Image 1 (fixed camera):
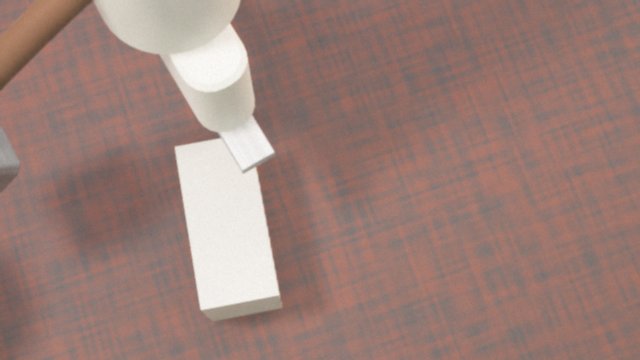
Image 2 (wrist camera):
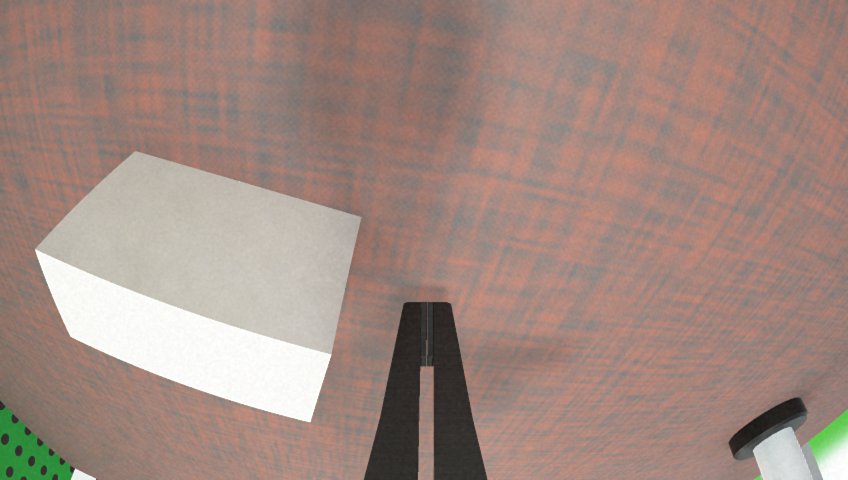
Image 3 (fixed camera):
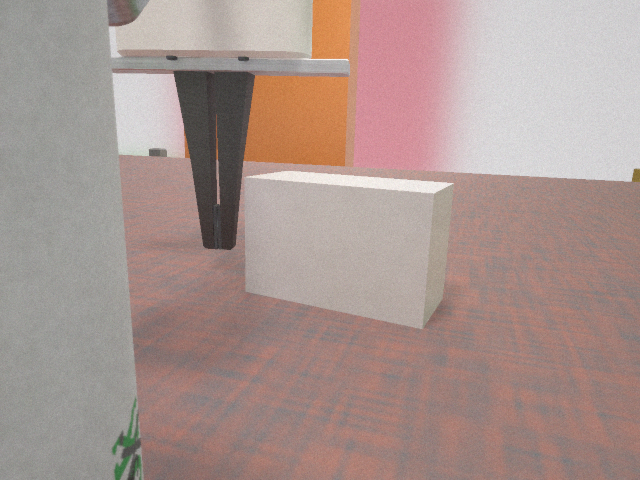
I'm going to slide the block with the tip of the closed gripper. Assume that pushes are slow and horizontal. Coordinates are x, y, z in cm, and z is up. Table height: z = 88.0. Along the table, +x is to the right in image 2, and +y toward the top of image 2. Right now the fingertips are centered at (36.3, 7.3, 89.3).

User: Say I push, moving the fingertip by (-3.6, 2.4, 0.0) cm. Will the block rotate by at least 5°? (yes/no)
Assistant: yes
